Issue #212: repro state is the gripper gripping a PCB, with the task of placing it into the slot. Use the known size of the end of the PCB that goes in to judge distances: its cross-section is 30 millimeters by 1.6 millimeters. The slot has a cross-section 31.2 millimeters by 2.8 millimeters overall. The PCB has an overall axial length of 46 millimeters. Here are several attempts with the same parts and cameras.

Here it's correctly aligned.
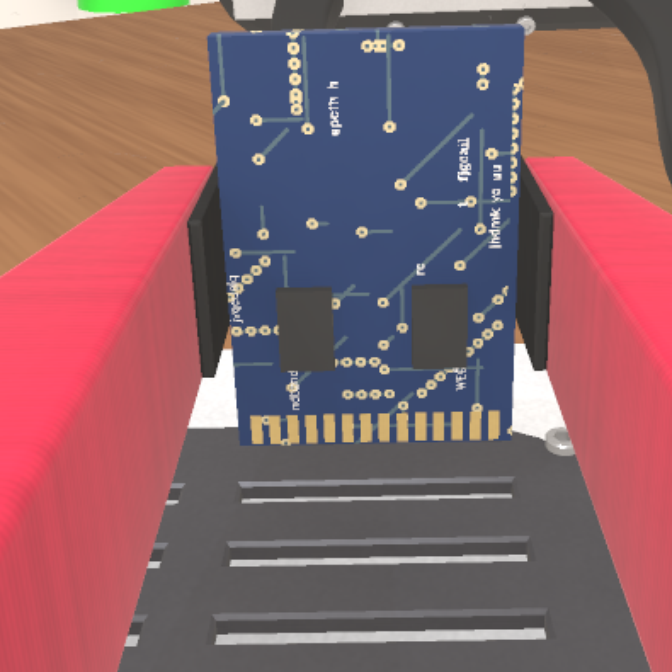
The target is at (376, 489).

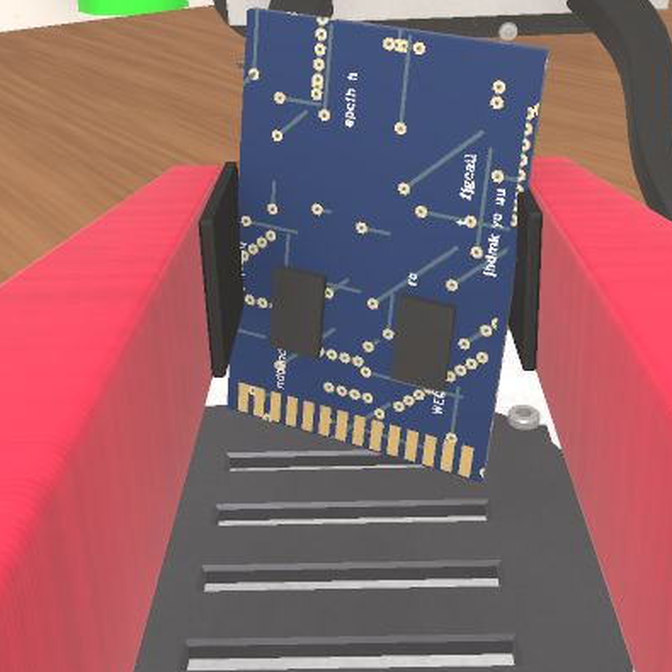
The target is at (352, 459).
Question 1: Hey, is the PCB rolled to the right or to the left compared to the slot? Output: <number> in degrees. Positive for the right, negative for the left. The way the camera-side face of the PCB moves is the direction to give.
-20
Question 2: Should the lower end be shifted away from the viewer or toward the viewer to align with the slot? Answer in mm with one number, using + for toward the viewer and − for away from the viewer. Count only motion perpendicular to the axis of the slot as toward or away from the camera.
-10.3
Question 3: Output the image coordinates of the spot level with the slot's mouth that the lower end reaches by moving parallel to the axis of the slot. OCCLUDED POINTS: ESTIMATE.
(353, 515)

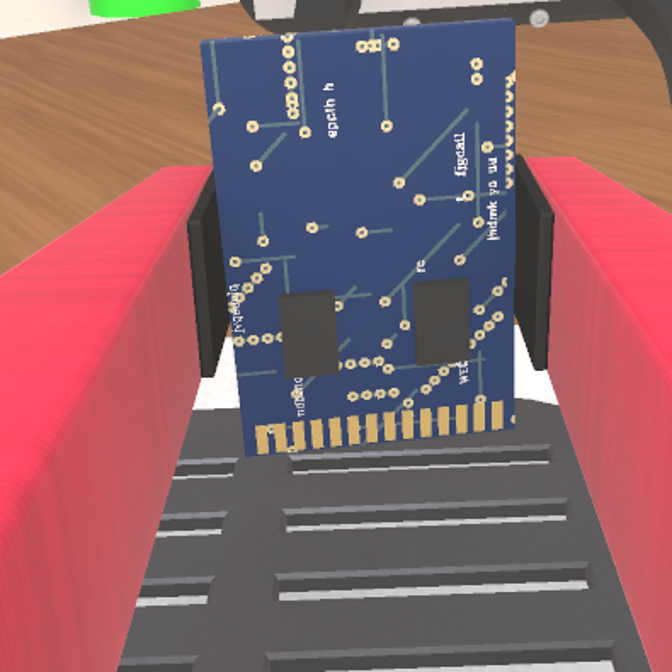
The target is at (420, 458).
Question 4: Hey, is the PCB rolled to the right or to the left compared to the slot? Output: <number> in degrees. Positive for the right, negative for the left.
6
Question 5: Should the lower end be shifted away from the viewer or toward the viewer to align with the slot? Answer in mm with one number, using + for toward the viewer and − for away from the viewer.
-6.0
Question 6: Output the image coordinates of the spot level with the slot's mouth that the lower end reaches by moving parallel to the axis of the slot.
(383, 493)

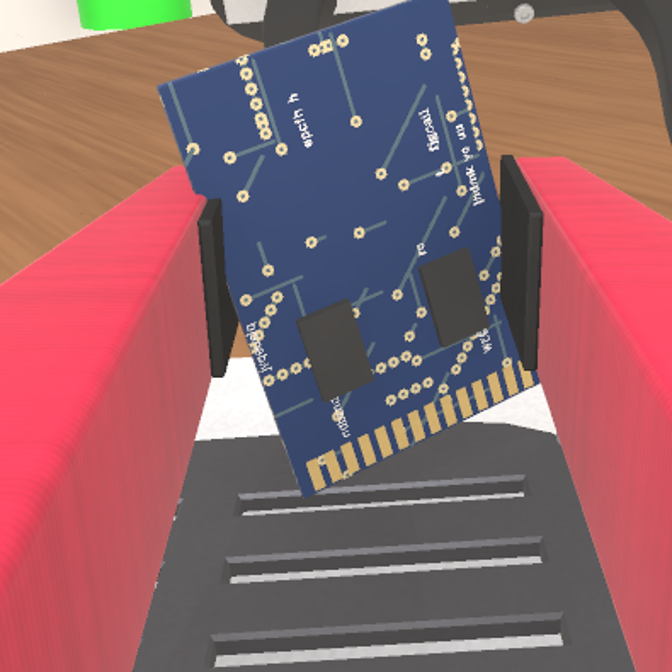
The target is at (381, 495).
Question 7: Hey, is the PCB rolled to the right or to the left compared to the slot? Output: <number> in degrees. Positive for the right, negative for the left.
22
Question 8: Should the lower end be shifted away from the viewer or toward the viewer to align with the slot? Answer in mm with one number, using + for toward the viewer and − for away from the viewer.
3.2
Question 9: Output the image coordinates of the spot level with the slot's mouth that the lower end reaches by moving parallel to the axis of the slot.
(429, 472)

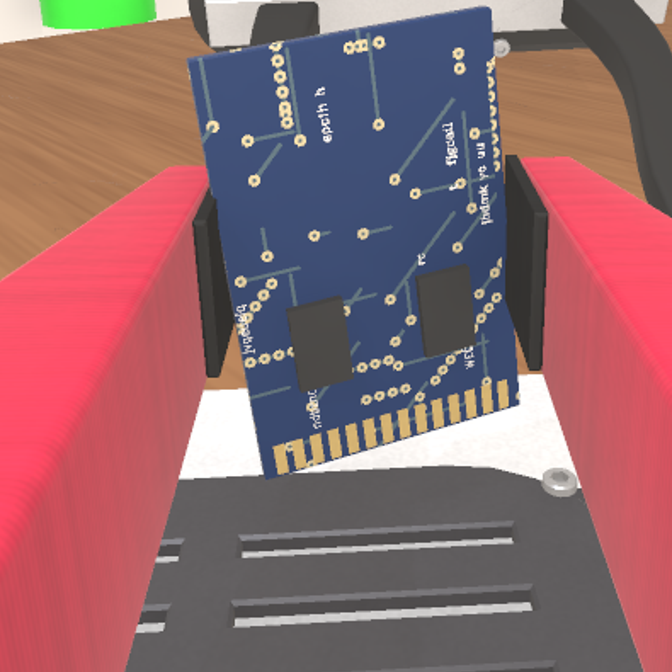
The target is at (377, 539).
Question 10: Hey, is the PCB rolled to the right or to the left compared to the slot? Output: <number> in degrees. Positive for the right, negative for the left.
15
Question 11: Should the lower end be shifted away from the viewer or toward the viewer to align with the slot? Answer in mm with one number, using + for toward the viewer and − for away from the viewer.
2.0
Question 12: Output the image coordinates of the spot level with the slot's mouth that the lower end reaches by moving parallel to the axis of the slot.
(397, 526)

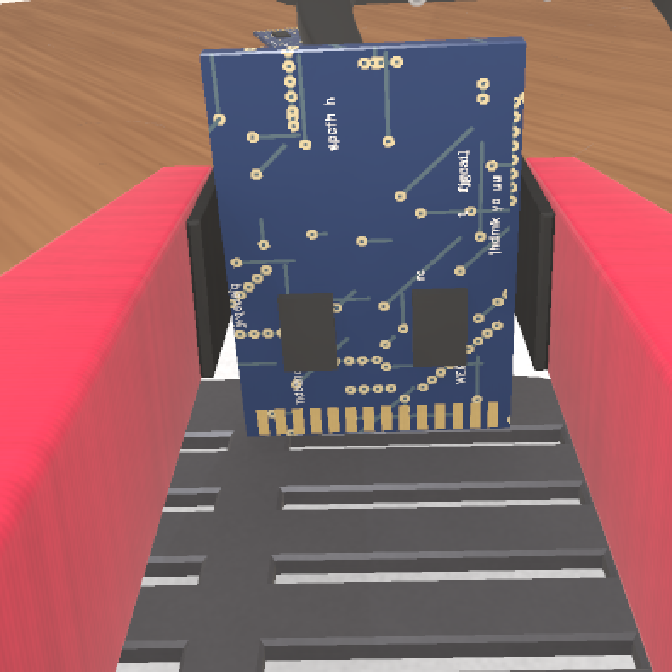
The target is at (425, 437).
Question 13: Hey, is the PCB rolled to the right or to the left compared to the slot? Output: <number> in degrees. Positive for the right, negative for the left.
0
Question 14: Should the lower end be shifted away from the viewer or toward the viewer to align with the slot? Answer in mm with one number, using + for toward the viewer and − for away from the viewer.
0.9
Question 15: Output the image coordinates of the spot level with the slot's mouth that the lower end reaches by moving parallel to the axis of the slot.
(378, 431)

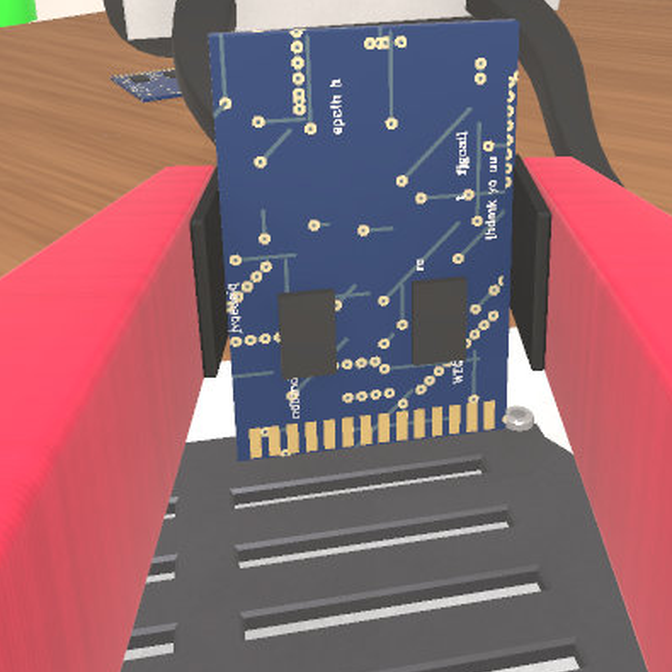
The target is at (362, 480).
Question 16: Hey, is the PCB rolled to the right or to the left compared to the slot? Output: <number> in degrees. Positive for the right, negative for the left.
0
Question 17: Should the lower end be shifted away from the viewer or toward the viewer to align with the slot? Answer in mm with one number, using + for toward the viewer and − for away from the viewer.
-7.4
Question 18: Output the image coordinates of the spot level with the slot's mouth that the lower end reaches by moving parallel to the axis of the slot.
(375, 521)

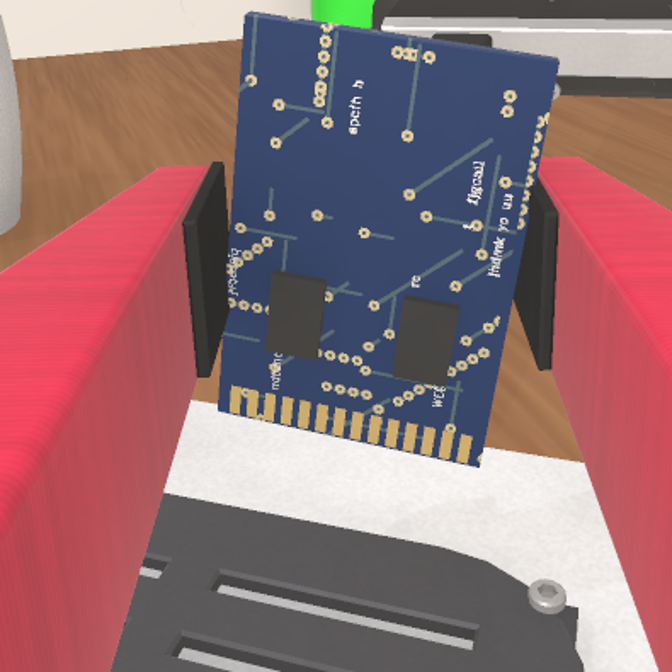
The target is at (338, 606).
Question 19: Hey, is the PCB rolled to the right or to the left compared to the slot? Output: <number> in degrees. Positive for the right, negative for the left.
6
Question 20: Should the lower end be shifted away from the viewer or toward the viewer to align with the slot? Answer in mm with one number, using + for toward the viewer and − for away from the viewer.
4.5
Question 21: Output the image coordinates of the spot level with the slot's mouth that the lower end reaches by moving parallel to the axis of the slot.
(351, 576)
